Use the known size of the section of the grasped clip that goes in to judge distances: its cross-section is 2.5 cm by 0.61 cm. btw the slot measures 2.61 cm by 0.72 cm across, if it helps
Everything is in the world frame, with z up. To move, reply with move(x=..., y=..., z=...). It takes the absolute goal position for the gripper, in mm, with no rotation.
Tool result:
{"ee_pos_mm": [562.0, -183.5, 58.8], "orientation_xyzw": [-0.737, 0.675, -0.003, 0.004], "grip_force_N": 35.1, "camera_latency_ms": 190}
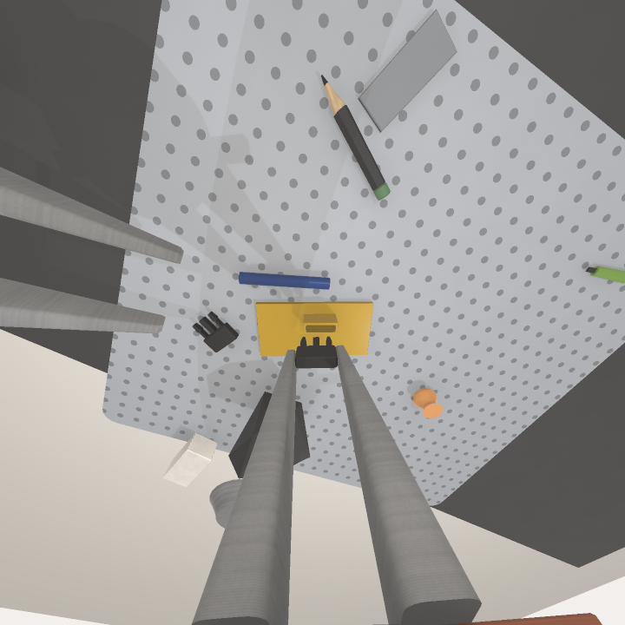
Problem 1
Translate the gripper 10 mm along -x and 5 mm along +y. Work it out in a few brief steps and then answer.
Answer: Now at [562.0, -183.5, 58.8]
Move by [-10.0, 5.0, 0.0]
x: 562.0 - 10.0 = 552.0
y: -183.5 + 5.0 = -178.5
z: 58.8 + 0.0 = 58.8
Answer: move(x=552.0, y=-178.5, z=58.8)
